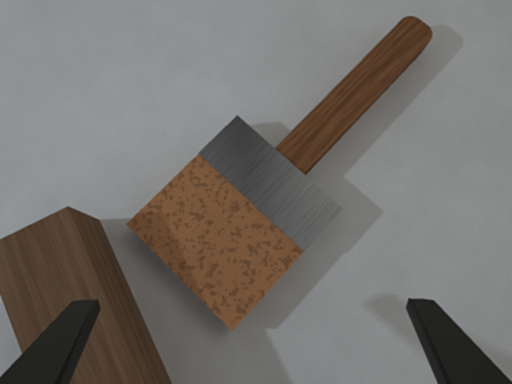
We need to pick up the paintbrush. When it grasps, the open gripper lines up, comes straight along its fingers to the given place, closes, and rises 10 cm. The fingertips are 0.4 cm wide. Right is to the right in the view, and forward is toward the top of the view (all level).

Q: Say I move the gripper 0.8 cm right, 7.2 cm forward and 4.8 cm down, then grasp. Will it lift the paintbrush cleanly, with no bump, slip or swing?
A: No.

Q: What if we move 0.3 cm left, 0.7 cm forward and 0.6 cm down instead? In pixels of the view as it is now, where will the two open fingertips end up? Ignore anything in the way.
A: [99, 280] and [388, 279]
